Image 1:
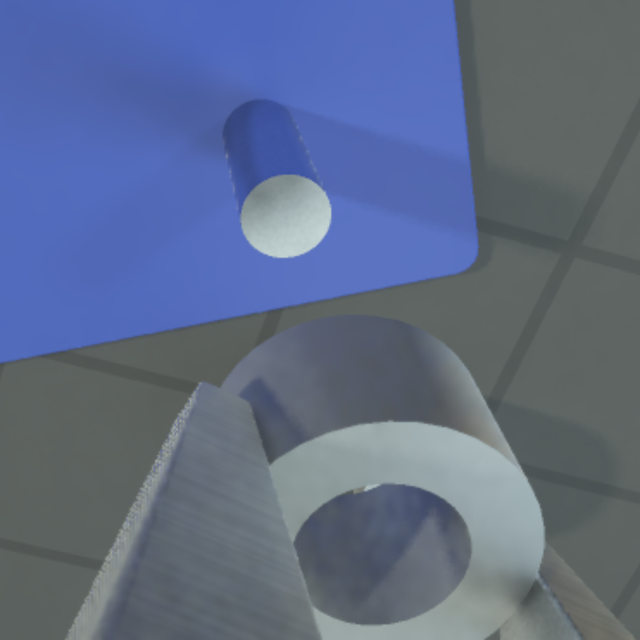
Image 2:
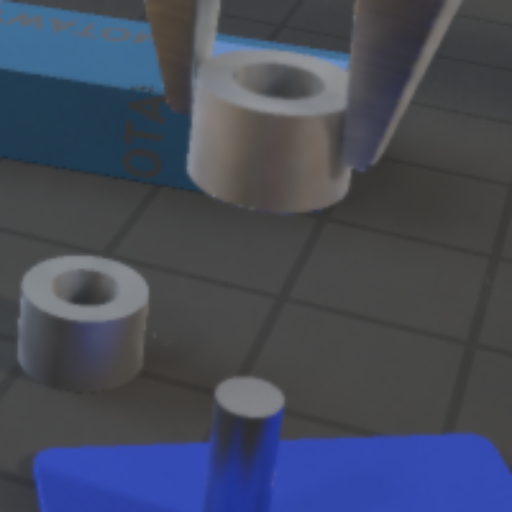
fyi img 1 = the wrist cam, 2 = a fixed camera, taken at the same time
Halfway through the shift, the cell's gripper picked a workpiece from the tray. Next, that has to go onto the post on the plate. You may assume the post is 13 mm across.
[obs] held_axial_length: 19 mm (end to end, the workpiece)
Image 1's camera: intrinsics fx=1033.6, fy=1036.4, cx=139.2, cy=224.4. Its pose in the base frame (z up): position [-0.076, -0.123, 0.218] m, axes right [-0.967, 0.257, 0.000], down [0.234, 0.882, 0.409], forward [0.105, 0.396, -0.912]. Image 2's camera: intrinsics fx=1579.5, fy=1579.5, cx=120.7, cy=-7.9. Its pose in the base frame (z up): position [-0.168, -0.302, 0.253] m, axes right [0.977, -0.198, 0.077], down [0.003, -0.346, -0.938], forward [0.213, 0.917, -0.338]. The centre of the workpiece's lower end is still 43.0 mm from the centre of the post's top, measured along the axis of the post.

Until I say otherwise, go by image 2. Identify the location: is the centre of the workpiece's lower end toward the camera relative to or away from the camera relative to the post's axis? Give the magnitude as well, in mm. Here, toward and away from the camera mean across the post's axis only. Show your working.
Image 2: leading end at (267, 175), post at (249, 396)
Image 1: leading end at (343, 433), post at (285, 216)
Let g be the gap along the axis, d the offset away from image 2's camera, and s the offset to the right in image 2
s ≈ -1.6 mm
In image 2 it looks 39.5 mm out along the axis: 0.83 g + 0.55 d = 39.5
In image 1 it looks 24.2 mm out along the axis: 0.42 g + 0.83 d - 0.37 s = 24.2
Solving: g = 43.2 mm, d = 6.6 mm
Answer: Away, 6.6 mm
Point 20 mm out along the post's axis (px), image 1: (306, 280)
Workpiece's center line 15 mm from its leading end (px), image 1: (371, 527)
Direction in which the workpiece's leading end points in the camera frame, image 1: [0.00, -0.41, 0.91]
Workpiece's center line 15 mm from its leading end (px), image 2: (276, 101)
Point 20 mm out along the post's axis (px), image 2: (261, 304)
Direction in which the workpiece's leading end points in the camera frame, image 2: [-0.08, 0.94, 0.34]
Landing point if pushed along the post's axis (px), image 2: (243, 376)
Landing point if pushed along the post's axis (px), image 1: (290, 258)
